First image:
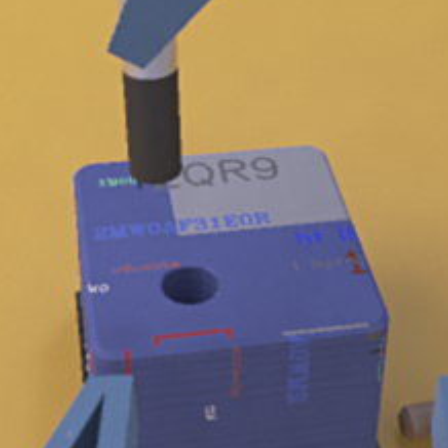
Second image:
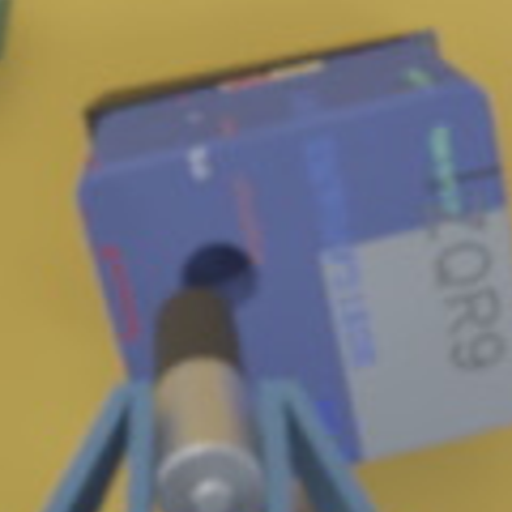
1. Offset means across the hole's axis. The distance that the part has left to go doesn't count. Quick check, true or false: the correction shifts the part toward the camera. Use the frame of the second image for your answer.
False
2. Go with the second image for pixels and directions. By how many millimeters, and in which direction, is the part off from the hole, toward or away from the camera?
6.4 mm toward the camera
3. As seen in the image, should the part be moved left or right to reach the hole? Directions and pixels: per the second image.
Right
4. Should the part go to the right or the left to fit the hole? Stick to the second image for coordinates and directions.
It should go to the right.
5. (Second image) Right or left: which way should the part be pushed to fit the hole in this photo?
It should be pushed to the right.
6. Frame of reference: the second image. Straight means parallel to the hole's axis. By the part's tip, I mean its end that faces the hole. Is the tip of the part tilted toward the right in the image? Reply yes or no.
no
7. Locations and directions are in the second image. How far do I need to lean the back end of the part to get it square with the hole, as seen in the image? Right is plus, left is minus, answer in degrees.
-2°
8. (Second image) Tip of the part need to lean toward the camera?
Yes
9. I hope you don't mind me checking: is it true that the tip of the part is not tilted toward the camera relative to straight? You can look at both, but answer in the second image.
Yes
